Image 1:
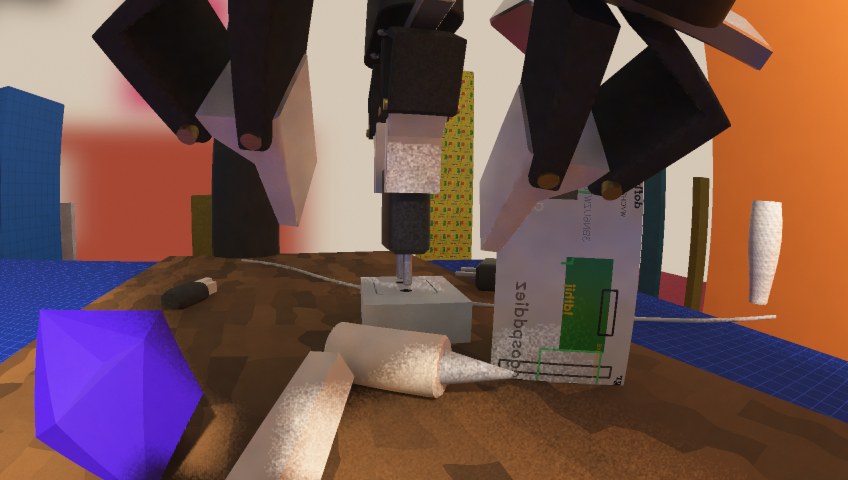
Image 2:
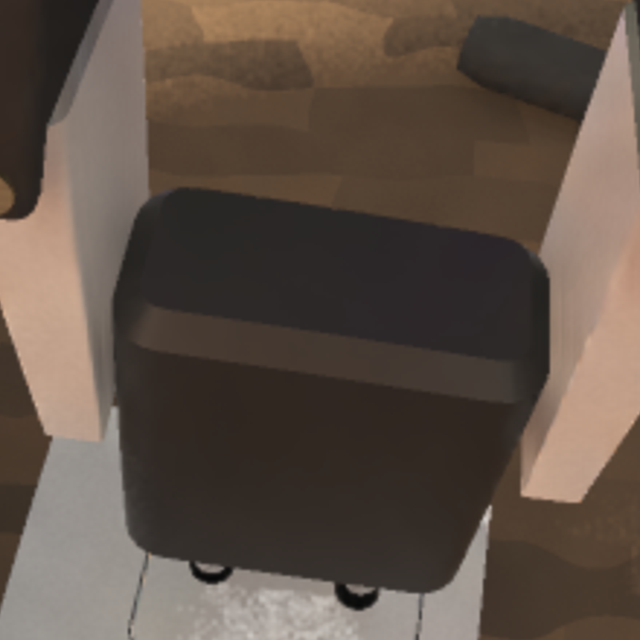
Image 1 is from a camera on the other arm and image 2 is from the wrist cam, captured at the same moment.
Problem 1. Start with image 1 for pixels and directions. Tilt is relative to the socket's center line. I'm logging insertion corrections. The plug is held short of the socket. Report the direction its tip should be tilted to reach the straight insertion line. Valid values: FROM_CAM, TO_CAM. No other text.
FROM_CAM
